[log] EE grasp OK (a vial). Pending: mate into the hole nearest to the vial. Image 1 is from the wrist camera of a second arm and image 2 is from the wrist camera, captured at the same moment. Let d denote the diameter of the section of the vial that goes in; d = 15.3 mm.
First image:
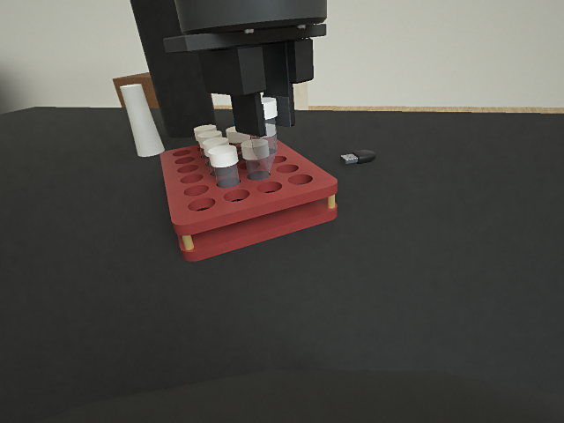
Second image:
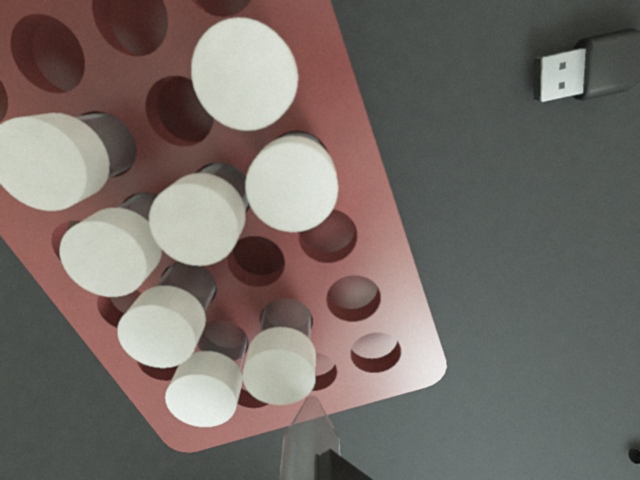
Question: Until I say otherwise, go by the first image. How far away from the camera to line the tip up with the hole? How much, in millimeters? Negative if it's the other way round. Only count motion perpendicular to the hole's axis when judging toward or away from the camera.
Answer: -0.2
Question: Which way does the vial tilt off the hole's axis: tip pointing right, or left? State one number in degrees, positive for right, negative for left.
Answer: 0
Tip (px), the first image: (267, 170)
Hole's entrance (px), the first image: (269, 187)
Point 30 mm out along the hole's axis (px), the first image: (264, 142)
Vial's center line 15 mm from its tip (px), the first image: (265, 147)
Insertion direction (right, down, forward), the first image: [0.09, 0.86, 0.50]
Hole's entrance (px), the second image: (312, 372)
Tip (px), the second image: (312, 400)
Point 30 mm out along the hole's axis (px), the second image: (310, 457)
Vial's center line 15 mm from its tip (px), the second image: (311, 445)
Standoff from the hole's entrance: 11.8 mm
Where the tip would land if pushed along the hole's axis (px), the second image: (312, 371)
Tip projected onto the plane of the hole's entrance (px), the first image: (269, 186)
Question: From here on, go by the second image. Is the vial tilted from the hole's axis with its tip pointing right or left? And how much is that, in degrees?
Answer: 0°
